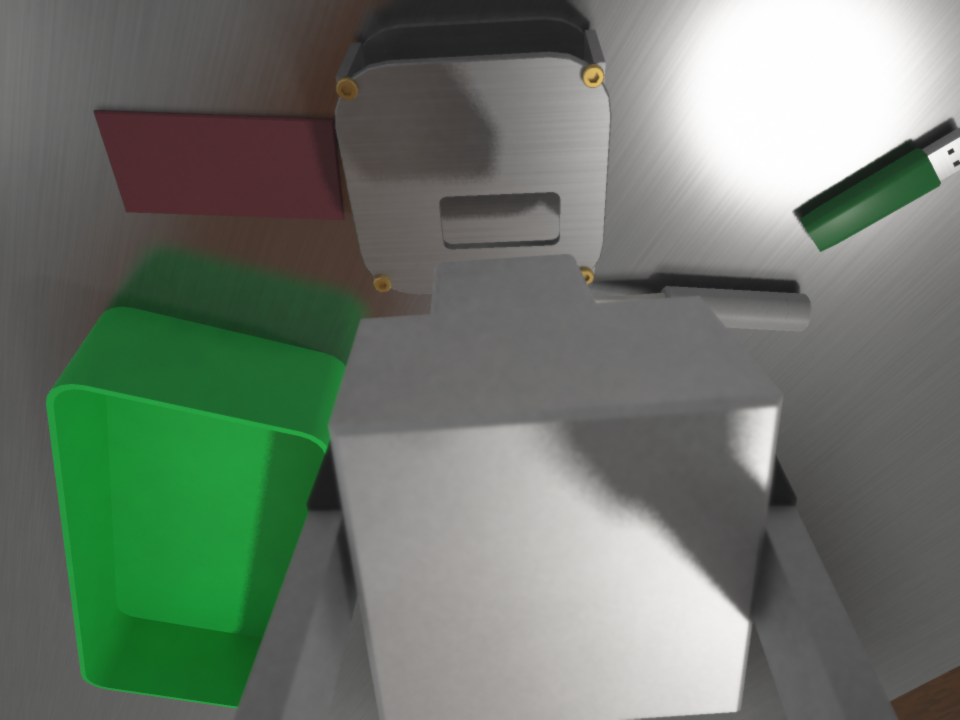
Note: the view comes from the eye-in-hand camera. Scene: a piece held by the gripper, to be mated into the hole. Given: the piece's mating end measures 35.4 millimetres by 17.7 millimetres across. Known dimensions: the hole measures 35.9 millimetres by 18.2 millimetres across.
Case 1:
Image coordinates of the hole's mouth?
(500, 221)
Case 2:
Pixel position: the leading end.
(506, 291)
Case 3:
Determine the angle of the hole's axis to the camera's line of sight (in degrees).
30
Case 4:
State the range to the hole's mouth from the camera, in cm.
22.3 cm
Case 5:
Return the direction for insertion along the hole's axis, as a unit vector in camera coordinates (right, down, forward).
[0.02, -0.66, 0.75]
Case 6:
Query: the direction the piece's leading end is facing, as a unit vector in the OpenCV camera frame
[-0.03, -0.43, 0.90]
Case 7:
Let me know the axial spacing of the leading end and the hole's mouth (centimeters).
4.3
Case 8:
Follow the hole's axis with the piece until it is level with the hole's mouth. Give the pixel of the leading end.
(505, 207)
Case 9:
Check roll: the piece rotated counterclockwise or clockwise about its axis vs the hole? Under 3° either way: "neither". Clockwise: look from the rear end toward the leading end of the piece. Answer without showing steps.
neither
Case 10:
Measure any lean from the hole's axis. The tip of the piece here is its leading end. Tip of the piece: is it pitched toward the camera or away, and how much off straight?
Away, 16°
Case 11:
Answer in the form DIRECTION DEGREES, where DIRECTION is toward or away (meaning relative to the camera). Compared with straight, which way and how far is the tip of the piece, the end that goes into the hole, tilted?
away 16
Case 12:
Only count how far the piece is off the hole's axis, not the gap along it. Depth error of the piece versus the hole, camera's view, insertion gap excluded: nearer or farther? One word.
nearer
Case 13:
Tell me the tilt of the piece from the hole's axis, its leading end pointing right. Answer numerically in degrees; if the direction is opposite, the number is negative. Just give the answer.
-3
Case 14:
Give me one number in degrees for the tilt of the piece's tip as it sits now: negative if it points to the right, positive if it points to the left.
+3°
